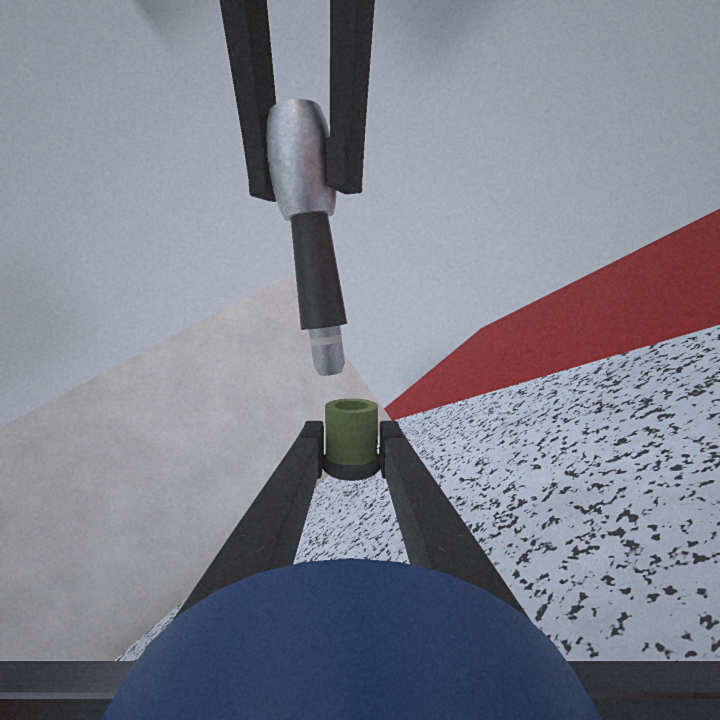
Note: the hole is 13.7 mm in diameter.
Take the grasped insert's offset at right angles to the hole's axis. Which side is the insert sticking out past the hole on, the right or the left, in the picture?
left

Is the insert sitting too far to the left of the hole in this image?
Yes

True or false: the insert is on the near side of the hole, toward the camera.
False

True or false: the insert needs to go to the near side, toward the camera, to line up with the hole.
True

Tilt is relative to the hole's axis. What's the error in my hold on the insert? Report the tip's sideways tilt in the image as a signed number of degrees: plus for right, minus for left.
7°
